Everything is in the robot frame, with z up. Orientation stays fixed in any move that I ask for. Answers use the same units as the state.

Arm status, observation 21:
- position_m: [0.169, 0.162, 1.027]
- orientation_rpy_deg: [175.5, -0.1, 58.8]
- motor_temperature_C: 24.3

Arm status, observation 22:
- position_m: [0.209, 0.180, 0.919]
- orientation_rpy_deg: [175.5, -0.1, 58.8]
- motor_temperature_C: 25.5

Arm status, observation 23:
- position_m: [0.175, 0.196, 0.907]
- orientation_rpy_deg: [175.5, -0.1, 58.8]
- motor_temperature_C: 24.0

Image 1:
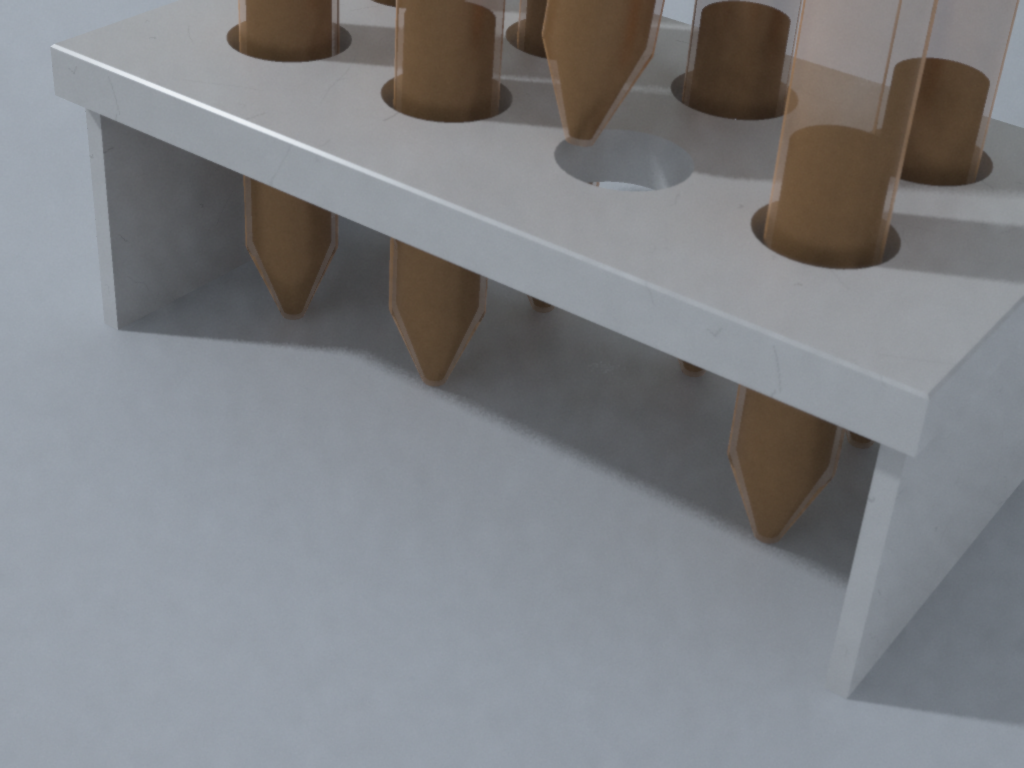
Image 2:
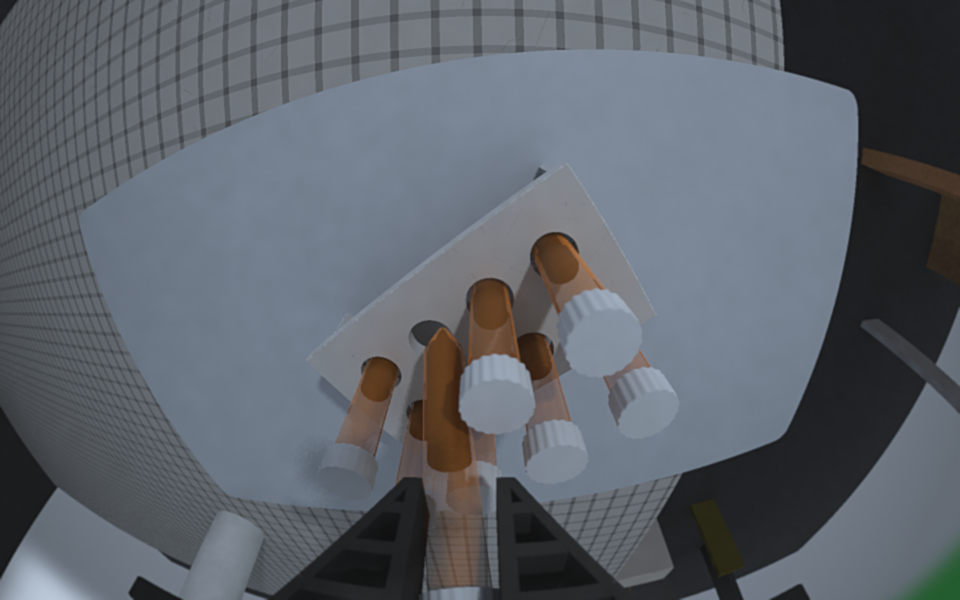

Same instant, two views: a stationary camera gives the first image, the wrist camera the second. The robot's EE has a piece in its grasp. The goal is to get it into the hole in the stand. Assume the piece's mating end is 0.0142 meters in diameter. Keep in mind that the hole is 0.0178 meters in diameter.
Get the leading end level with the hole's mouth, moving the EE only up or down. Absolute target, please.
[0.175, 0.196, 0.907]
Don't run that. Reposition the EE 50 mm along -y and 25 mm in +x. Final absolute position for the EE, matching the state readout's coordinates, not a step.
[0.200, 0.146, 0.907]
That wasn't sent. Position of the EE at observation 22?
[0.209, 0.180, 0.919]
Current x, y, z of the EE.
[0.175, 0.196, 0.907]
